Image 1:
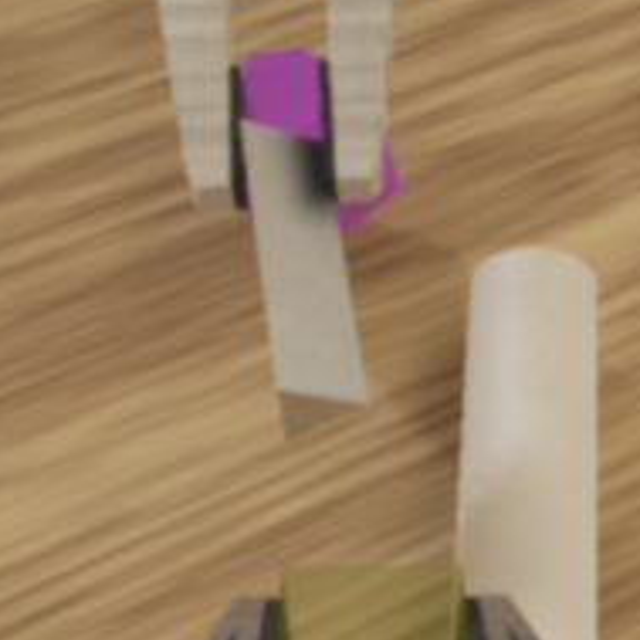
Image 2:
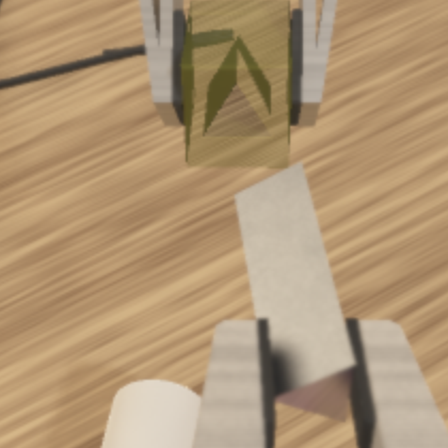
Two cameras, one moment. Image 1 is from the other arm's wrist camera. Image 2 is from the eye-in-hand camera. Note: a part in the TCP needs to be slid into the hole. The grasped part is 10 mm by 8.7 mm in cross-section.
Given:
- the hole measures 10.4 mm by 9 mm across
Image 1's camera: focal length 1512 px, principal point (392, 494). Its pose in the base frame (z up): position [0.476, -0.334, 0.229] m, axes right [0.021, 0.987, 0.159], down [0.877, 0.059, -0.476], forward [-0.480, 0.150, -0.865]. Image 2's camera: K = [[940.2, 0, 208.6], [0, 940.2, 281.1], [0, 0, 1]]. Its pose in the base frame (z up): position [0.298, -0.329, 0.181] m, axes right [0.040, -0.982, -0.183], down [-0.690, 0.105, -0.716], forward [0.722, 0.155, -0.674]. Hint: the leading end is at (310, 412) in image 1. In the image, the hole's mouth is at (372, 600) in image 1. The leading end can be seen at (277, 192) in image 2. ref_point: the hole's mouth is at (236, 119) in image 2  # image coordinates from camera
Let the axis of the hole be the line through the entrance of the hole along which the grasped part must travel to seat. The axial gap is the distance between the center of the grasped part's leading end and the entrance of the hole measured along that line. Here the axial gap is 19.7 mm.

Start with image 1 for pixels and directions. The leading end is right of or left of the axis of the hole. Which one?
left
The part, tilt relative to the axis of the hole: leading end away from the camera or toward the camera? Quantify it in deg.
4 deg toward
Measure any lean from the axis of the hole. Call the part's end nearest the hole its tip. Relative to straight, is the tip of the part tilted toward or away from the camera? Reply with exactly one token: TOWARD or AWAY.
TOWARD
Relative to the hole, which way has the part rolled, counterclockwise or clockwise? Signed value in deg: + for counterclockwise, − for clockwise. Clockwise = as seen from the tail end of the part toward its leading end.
-32
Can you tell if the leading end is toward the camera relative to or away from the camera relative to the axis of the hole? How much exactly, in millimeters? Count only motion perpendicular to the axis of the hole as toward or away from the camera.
0.6 mm toward
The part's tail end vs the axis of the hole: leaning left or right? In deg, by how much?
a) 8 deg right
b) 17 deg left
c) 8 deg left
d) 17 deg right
c
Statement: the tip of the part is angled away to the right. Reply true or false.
true
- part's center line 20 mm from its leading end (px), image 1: (287, 253)
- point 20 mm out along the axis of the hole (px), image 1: (371, 412)
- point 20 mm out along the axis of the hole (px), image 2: (232, 197)
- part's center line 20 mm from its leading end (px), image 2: (301, 298)
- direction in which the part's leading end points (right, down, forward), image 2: [-0.09, -0.70, 0.71]
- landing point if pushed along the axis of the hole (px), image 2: (276, 115)
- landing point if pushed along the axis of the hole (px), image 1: (308, 598)
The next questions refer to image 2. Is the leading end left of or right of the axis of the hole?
right
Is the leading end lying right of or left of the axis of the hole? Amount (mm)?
6.0 mm right
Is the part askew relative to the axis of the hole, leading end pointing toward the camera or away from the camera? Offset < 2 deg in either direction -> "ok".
toward
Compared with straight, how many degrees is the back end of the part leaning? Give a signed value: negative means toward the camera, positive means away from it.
+4°
